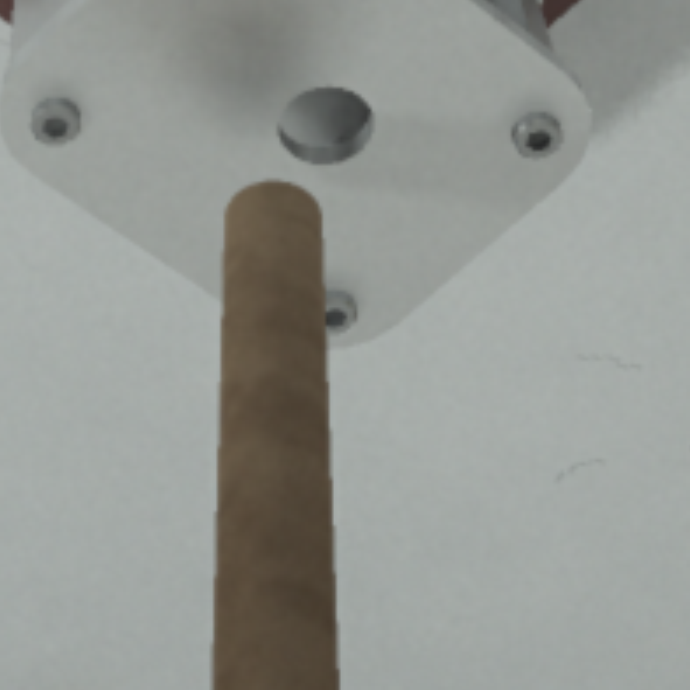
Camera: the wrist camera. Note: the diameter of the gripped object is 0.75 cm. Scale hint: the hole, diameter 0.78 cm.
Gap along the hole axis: 9.3 mm
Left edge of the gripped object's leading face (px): (224, 223)
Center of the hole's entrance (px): (326, 126)
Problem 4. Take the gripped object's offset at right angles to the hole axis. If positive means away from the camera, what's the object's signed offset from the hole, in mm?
+0.9 mm
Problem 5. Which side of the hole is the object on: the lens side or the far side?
the far side
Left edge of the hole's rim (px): (278, 132)
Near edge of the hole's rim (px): (321, 87)
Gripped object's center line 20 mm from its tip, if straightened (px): (294, 415)
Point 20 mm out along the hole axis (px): (352, 300)
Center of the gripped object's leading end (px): (273, 219)
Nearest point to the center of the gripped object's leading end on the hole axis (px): (337, 201)
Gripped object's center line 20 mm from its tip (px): (274, 418)
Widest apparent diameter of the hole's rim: 96 px
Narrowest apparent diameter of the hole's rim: 77 px
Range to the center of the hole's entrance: 17.1 cm
